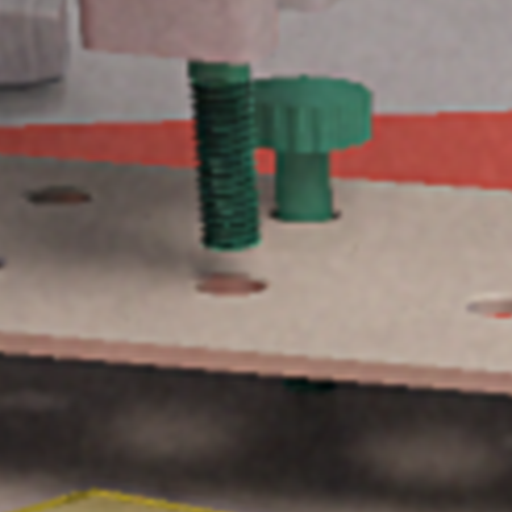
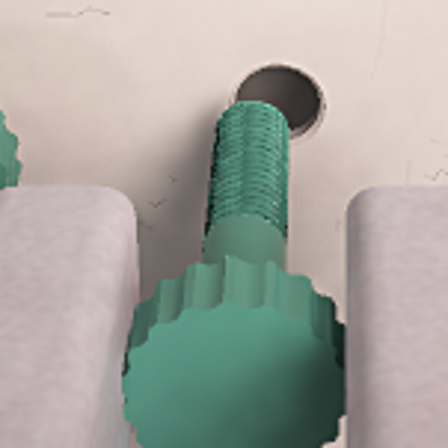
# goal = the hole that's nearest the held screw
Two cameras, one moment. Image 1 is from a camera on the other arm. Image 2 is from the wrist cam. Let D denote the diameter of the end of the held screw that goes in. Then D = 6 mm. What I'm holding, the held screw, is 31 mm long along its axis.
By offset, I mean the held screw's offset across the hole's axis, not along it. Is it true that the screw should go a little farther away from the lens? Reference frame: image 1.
No
